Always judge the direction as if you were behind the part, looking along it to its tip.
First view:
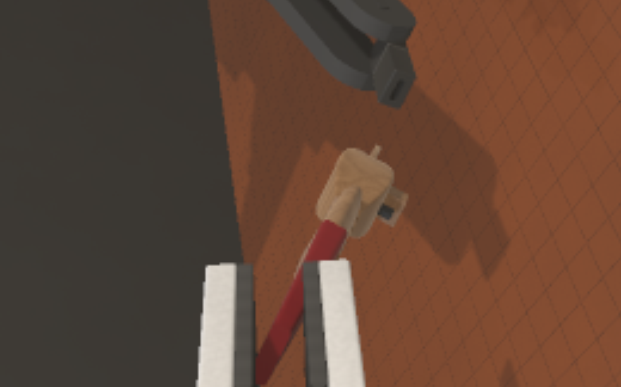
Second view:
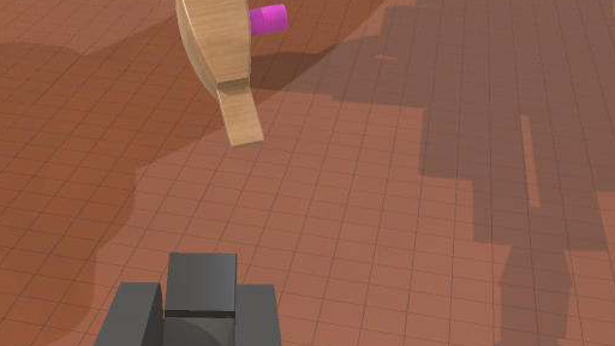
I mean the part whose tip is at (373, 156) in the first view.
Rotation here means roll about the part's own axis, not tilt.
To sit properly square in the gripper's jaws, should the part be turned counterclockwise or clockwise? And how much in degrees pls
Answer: 28 degrees counterclockwise

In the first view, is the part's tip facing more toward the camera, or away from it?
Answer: Away
